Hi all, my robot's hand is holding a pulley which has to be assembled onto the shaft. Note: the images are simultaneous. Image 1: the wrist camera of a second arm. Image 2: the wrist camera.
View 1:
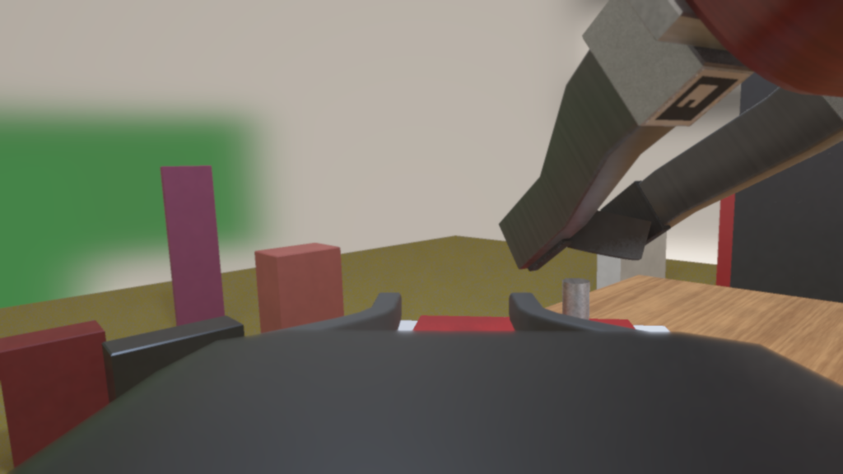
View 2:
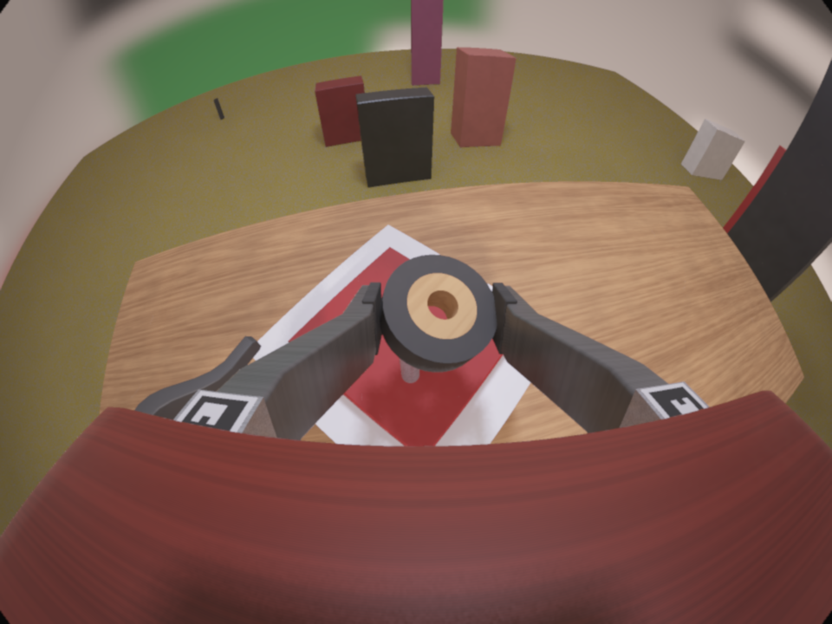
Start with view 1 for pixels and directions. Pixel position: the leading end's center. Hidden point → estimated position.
[577, 245]
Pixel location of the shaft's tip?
[575, 280]
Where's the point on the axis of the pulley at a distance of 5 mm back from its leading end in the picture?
[580, 232]
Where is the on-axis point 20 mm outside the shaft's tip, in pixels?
[576, 226]
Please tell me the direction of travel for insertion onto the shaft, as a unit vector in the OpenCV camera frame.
[0.03, 0.99, 0.14]
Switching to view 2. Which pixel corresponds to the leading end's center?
[433, 319]
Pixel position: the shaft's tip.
[409, 349]
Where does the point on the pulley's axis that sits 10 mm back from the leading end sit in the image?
[439, 309]
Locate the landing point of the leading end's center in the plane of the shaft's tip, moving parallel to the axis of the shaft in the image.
[432, 331]
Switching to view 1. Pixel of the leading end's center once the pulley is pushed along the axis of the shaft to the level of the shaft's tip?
[577, 273]
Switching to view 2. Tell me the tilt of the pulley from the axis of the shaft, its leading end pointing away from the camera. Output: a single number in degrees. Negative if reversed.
5.5
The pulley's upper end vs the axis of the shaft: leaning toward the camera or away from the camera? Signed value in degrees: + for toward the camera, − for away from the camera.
5.5
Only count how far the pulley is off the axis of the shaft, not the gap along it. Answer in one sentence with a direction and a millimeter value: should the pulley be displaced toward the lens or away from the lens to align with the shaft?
It should be displaced 9 mm toward the lens.
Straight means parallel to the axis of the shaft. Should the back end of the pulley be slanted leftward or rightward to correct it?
It should be slanted leftward.
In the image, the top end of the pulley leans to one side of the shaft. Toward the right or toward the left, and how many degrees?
Toward the right, 12.4°
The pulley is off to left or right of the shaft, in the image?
Right
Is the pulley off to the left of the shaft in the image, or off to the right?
It's off to the right.
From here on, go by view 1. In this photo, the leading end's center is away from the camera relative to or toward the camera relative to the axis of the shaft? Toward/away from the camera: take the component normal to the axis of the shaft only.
away
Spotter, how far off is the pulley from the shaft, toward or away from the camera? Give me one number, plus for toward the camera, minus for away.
-14 mm
